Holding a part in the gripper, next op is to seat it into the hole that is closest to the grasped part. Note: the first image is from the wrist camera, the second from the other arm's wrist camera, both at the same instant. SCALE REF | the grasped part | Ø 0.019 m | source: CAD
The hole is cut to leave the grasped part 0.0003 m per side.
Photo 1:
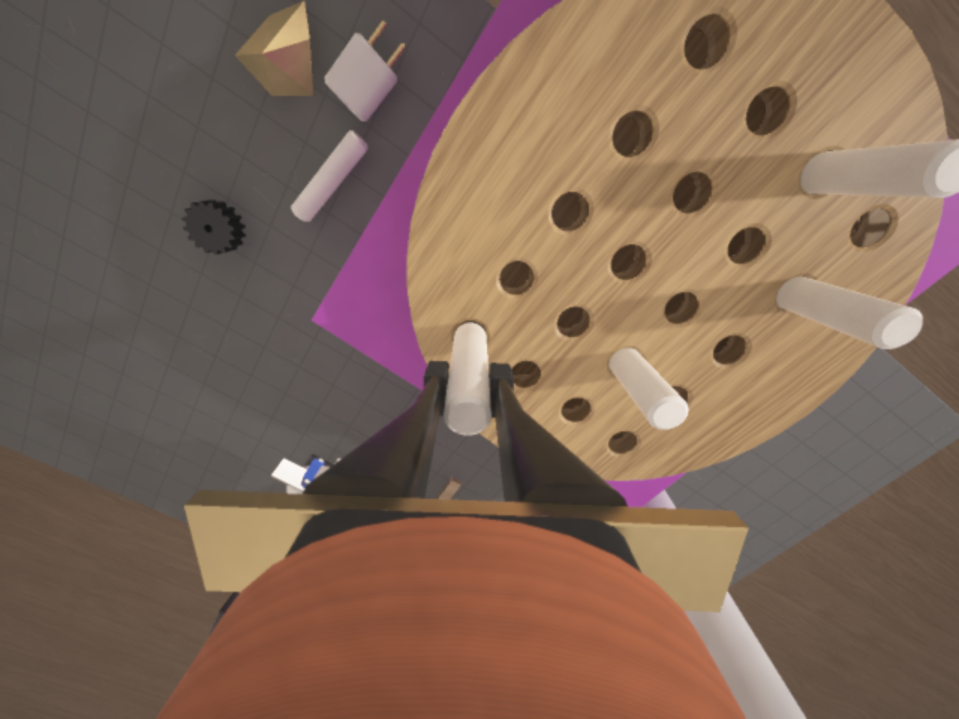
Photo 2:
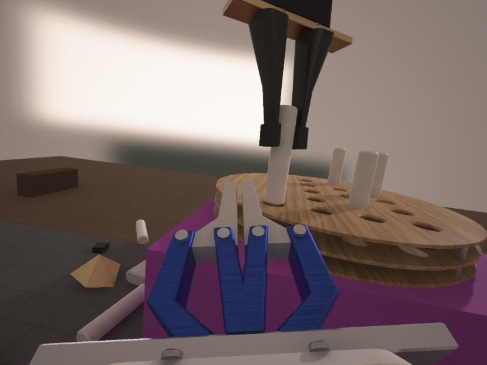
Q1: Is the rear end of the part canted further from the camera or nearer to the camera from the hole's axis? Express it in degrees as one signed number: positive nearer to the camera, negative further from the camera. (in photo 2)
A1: 0
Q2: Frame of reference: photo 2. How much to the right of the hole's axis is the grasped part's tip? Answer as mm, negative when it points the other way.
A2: 0.0
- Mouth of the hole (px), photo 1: [470, 336]
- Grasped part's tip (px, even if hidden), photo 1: [470, 336]
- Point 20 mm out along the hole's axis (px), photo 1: [469, 349]
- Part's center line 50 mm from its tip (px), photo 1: [468, 374]
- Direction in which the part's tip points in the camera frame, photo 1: [0.03, -0.42, 0.91]
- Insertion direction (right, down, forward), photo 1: [0.03, -0.42, 0.91]
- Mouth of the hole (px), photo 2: [273, 203]
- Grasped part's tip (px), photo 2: [273, 202]
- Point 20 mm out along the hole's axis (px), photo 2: [276, 182]
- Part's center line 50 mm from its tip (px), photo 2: [281, 149]
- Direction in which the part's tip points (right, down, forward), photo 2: [-0.11, 0.98, 0.18]
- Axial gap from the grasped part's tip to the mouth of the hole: 0.2 mm
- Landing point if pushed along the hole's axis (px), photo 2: [273, 203]
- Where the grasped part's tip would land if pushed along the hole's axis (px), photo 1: [470, 336]
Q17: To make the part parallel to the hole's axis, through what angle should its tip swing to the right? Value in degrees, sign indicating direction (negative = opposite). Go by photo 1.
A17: 0
